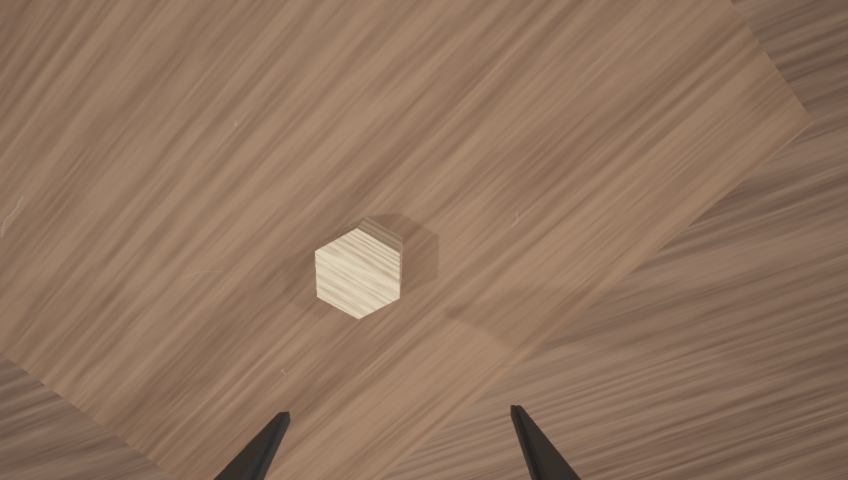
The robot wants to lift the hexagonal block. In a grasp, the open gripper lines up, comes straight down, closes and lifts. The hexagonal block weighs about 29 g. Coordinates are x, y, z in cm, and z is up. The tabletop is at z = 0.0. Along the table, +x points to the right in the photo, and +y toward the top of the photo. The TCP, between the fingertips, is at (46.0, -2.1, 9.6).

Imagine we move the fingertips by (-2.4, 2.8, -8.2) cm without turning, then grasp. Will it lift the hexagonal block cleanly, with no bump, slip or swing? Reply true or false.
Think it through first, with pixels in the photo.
Open fingertips: (290, 272) and (436, 268)
Their height above the table: 1.5 cm
Way in: clear.
The fingers overlap it by 1.7 cm from their tips.
Width at the pads: 4.2 cm
Once gripped, the pads press on it head-on.
Weight: about 29 g
Center of mass: (362, 265), 0.3 cm horizontally from the middle of where it's gripped
The pads can hold that.
Answer: true

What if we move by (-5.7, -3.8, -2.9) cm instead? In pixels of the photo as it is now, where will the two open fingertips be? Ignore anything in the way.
(193, 443) and (368, 439)

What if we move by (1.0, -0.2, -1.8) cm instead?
(330, 391) and (525, 385)
